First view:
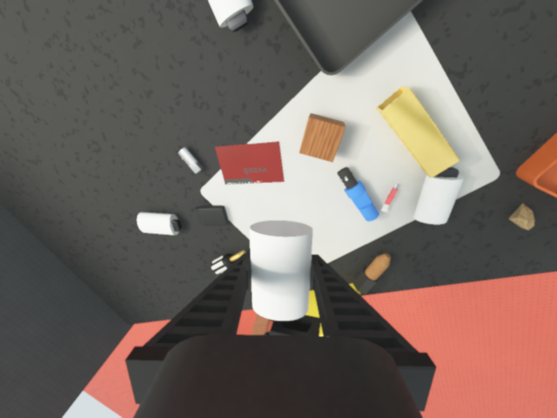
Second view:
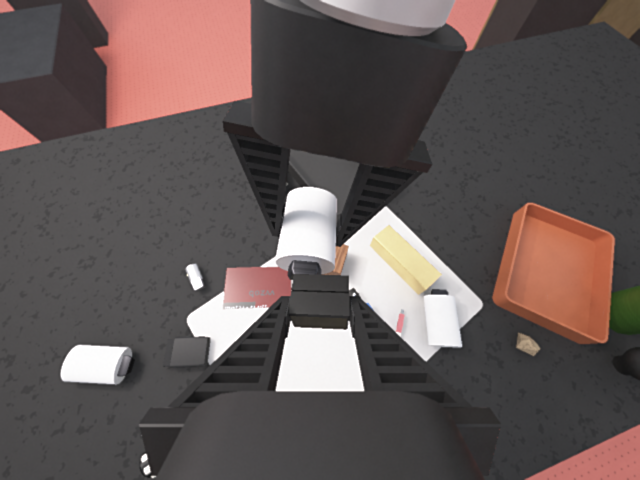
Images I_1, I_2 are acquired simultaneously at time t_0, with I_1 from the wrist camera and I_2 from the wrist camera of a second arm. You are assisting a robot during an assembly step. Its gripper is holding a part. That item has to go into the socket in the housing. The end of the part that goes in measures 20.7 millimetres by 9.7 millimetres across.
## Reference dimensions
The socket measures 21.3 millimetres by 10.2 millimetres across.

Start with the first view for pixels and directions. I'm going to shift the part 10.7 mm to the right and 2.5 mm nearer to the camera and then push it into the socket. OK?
No. Twist the part 7 degrees clockwise, as seen from its back end. Then make that move, and push it straight in.
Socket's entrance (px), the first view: (296, 324)
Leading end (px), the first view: (280, 317)
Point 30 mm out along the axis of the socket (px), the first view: (297, 286)
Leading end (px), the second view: (303, 278)
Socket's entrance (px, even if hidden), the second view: (321, 282)
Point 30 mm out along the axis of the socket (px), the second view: (324, 241)
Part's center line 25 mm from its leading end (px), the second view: (307, 243)
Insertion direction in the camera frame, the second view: [-0.06, 0.81, -0.59]
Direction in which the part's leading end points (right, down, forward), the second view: [-0.06, 0.81, -0.59]
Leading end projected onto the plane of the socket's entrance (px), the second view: (303, 282)
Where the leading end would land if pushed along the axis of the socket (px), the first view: (280, 320)
